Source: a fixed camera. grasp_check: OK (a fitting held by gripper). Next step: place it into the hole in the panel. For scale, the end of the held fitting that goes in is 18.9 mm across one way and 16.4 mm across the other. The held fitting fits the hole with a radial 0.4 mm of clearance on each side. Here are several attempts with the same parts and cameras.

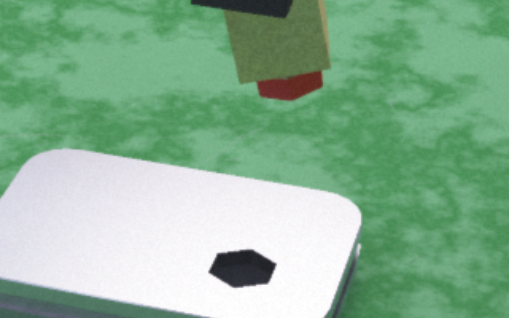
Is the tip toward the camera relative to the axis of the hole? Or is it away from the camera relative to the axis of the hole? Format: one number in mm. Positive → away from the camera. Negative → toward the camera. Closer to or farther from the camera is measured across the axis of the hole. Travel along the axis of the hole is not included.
-1

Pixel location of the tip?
(291, 83)

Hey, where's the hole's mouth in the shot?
(242, 268)

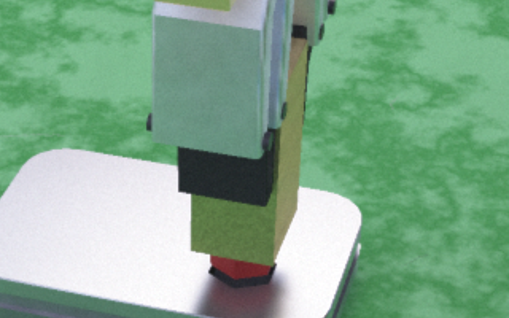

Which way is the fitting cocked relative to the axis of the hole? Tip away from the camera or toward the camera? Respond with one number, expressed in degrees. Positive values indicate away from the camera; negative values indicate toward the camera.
0

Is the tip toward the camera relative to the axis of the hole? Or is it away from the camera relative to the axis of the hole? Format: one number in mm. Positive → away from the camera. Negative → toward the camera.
0

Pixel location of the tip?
(243, 260)

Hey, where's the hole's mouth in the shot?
(242, 268)

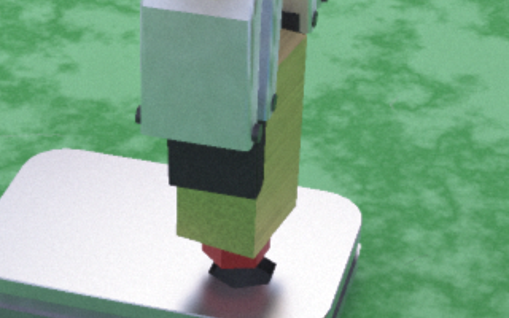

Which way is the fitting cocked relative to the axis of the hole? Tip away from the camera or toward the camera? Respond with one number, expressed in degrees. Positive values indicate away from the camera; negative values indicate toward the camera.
0

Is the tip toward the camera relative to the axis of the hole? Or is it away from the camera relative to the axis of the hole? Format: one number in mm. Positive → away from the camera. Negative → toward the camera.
0

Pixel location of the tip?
(235, 251)

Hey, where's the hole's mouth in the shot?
(242, 268)

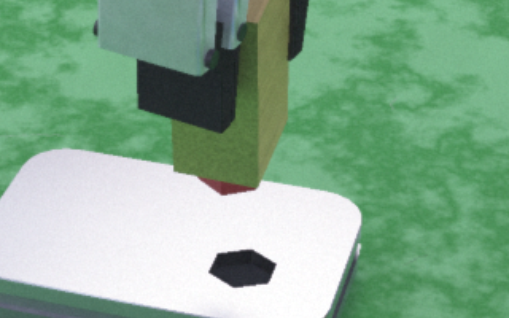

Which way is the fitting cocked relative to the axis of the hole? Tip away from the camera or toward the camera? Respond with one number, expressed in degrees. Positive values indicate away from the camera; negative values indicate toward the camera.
10

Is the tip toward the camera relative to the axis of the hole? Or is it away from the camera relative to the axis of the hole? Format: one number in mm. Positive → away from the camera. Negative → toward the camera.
1

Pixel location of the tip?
(231, 174)

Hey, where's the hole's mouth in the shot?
(242, 268)
